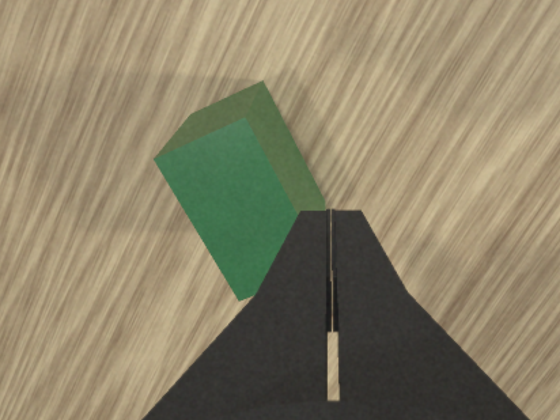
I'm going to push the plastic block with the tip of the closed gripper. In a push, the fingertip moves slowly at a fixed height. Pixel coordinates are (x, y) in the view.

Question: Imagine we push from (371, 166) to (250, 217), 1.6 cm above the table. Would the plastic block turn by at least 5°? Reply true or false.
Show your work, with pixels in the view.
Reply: In the view, it goes mostly left.
The center of mass is at (251, 183). Projected to the push's height, it's at (255, 171).
The push's line passes below the center of mass.
Pushing left, below the center of mass, turns it clockwise.
Answer: true
